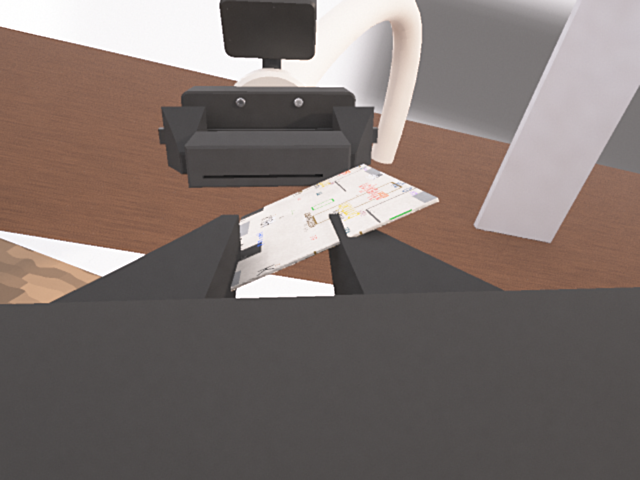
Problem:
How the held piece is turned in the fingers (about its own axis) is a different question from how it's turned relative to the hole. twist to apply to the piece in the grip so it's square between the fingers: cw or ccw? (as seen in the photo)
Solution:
cw
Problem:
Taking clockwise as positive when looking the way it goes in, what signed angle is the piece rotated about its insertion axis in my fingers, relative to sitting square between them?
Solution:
-23°
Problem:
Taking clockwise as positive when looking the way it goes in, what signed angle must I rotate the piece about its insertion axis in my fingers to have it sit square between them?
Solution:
23°
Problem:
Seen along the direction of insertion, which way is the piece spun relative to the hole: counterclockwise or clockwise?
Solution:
It's spun counterclockwise.
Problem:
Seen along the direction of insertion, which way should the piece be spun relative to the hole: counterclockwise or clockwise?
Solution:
It should be spun clockwise.
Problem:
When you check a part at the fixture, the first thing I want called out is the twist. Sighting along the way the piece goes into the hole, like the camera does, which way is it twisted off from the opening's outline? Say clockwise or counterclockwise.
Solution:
counterclockwise
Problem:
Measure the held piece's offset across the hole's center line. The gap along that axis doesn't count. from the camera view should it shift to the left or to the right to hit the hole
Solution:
to the left
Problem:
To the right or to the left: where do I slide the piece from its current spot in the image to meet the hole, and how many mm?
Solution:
To the left, 16.4 mm
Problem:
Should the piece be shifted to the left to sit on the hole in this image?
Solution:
Yes
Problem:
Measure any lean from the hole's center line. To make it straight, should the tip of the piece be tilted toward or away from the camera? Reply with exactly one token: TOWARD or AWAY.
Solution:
TOWARD
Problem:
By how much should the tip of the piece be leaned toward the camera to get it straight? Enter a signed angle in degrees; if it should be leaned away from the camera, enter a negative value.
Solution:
9°
